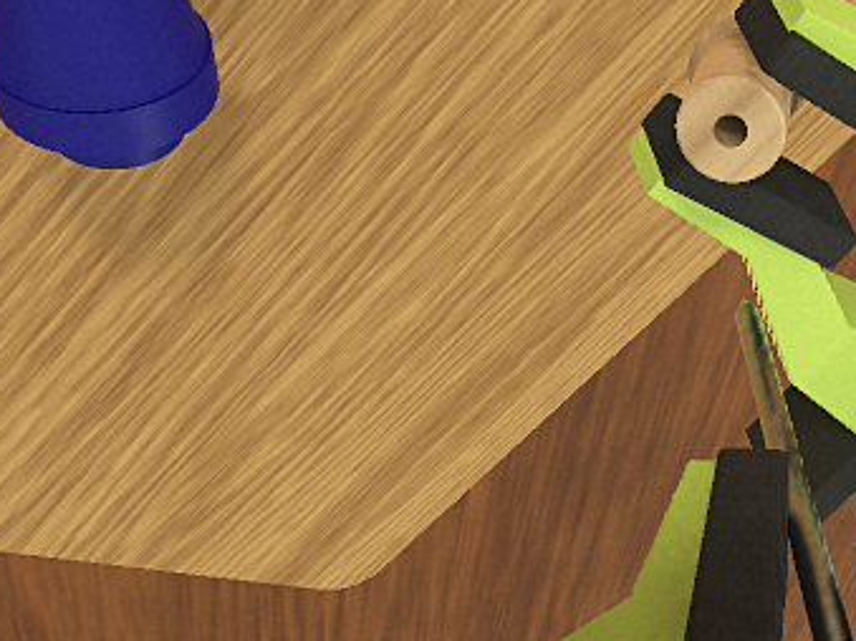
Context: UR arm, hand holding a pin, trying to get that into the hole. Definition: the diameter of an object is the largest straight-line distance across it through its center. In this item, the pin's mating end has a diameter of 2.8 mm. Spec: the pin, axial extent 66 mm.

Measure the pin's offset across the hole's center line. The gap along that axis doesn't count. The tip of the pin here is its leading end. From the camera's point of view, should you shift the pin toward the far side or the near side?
The near side
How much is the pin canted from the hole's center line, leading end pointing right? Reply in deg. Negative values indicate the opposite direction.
-10
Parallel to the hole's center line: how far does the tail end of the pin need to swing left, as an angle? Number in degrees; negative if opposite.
10
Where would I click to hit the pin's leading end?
[743, 300]
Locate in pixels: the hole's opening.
[730, 131]
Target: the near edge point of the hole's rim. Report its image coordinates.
[734, 115]
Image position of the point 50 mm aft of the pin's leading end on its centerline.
[810, 553]
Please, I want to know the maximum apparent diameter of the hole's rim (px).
35 px
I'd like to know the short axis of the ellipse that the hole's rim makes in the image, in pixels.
33 px
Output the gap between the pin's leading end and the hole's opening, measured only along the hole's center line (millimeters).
1 mm
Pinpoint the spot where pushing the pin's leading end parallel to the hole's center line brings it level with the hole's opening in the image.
[744, 297]
